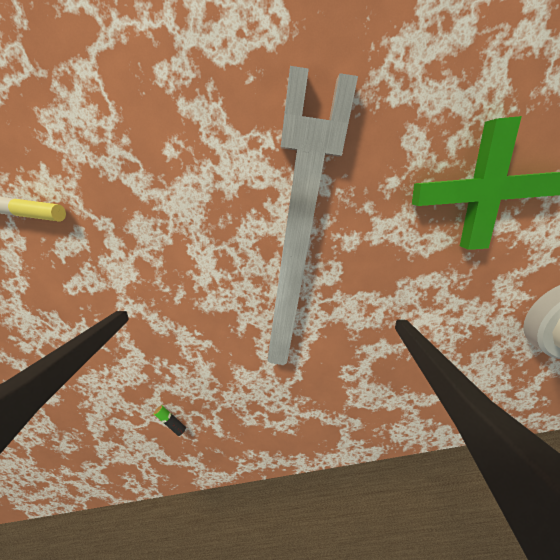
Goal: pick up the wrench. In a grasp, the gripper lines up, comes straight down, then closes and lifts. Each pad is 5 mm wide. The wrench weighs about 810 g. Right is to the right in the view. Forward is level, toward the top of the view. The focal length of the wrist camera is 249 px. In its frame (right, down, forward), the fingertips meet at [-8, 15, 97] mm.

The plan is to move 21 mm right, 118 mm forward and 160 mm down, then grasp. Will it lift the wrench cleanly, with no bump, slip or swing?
No

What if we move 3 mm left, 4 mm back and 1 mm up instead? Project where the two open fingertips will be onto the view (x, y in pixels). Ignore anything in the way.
[122, 325] and [387, 334]

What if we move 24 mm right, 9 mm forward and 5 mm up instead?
[179, 301] and [477, 310]

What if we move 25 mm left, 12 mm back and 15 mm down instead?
[100, 319] and [323, 326]
